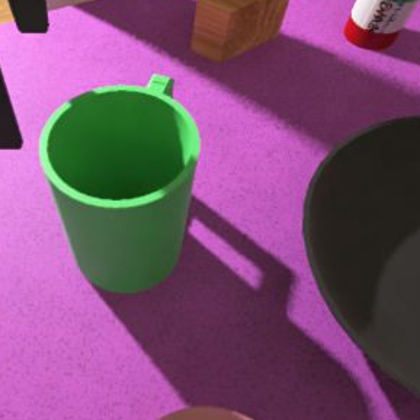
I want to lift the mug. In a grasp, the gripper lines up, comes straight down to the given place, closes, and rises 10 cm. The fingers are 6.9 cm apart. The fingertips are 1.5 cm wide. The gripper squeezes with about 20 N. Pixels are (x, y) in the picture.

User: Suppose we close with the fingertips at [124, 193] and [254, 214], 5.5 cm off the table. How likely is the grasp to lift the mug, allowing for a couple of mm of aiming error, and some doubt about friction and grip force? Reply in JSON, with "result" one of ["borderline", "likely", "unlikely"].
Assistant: {"result": "likely"}
